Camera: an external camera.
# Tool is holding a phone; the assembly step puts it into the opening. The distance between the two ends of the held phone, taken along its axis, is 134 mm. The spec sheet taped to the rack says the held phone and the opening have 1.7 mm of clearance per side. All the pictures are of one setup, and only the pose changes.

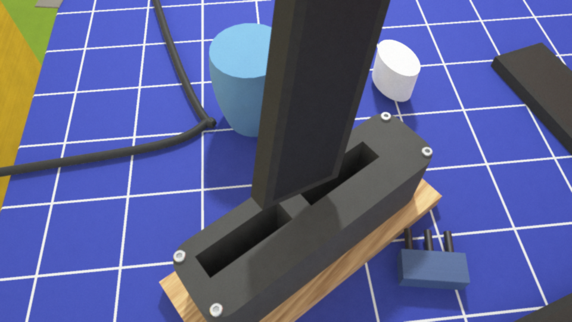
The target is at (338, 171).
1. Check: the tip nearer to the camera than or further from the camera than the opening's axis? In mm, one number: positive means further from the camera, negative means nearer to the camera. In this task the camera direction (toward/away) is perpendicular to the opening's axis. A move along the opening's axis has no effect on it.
-22.0
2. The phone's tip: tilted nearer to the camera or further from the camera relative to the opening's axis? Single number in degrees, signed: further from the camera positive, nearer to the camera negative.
-16

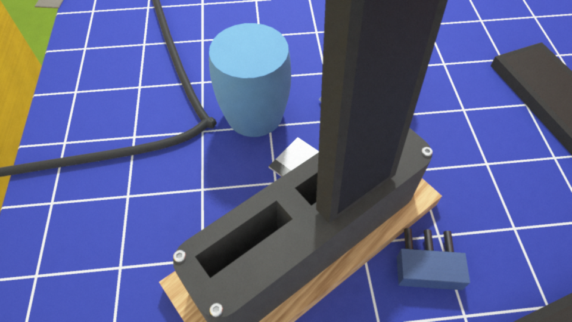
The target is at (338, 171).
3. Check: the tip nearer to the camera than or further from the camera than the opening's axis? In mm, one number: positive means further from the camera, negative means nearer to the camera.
-11.1
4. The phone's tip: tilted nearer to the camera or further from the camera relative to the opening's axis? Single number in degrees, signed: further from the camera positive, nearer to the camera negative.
-2

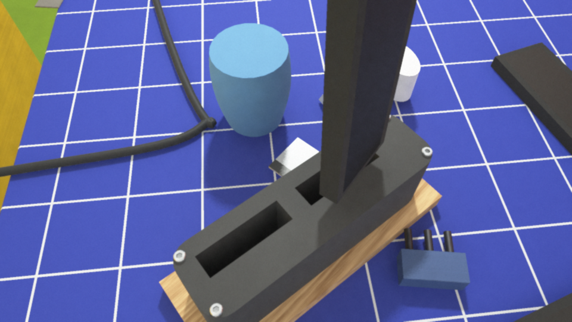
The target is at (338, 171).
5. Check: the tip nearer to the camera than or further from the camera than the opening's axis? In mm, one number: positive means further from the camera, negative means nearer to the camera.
-2.3
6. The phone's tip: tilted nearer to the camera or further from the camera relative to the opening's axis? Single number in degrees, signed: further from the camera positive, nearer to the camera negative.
0

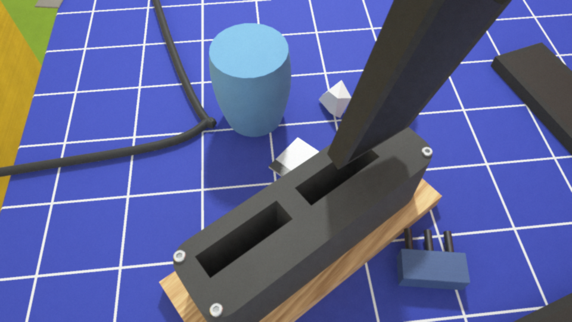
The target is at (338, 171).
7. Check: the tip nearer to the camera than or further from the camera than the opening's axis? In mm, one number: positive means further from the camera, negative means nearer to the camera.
14.3
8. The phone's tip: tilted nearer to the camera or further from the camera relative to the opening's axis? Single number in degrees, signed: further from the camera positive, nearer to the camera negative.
14

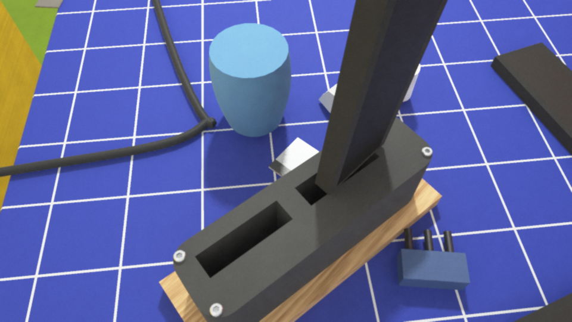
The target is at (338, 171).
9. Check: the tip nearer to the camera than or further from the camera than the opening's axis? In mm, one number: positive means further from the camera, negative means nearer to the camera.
6.1
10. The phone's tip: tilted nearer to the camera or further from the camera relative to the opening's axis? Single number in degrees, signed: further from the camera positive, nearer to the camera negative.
3

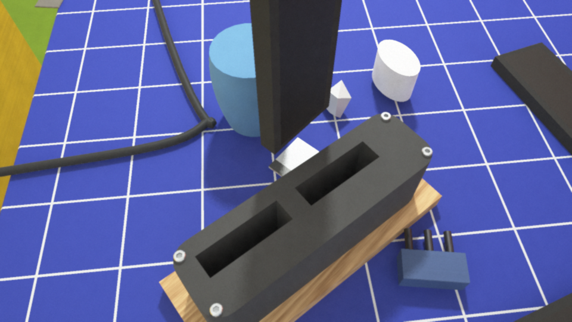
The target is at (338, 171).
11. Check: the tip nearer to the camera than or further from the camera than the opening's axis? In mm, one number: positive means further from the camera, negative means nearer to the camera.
23.9
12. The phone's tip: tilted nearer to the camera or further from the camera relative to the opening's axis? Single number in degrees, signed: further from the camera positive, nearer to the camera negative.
0
